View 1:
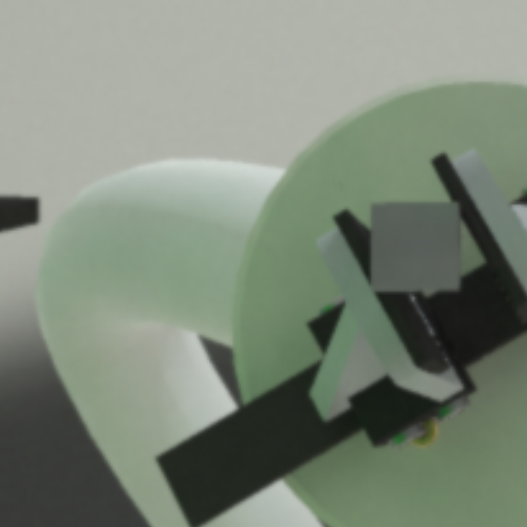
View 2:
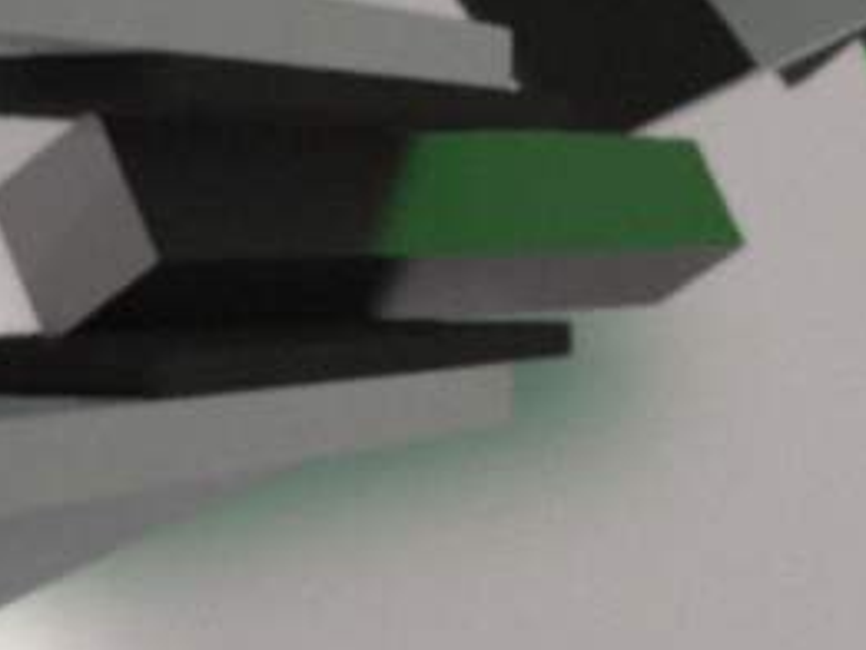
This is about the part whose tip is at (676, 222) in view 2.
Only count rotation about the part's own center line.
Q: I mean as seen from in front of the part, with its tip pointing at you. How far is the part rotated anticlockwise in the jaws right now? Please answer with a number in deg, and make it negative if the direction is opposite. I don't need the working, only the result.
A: -29
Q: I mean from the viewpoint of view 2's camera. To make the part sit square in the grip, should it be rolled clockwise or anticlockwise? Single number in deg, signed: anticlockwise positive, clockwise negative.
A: -29
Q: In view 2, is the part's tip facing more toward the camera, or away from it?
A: Away
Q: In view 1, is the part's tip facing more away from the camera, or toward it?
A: Toward
